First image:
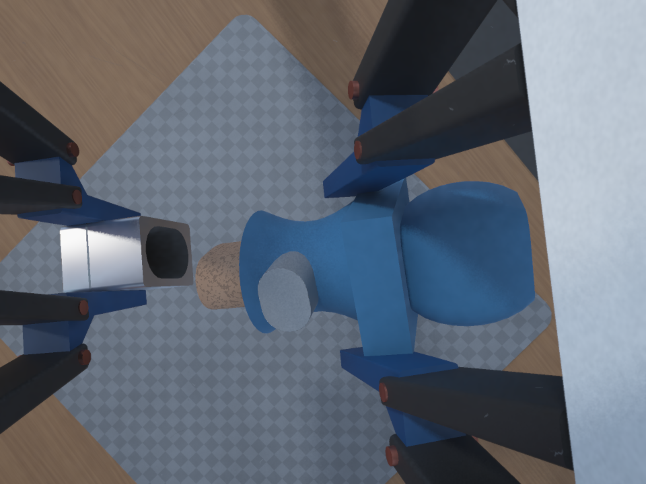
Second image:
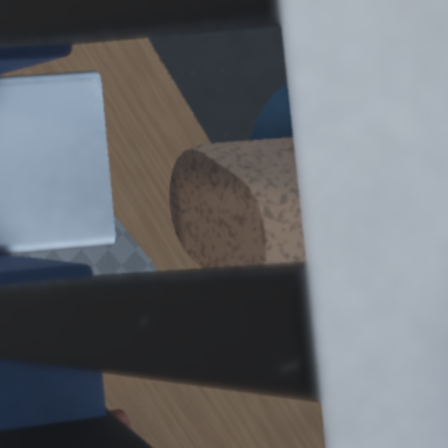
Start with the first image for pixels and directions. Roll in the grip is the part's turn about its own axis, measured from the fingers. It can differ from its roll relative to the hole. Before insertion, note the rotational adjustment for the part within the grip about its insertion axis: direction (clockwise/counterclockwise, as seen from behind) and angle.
Clockwise, 20°

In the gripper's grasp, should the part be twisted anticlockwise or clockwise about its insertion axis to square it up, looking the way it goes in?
Clockwise

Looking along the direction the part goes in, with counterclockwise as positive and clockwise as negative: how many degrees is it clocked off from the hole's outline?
22°

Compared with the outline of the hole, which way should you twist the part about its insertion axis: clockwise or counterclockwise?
Twist it clockwise.

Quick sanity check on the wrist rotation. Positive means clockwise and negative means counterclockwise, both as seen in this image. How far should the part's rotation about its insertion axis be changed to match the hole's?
22°

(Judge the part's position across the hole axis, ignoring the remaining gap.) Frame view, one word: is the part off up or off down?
down

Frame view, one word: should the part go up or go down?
up

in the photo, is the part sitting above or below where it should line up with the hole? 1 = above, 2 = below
2

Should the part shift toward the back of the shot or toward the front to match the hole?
Toward the back

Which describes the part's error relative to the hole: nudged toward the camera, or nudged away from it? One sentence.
It's nudged toward the camera.

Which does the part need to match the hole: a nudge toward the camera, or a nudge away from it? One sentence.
It needs a nudge away from the camera.
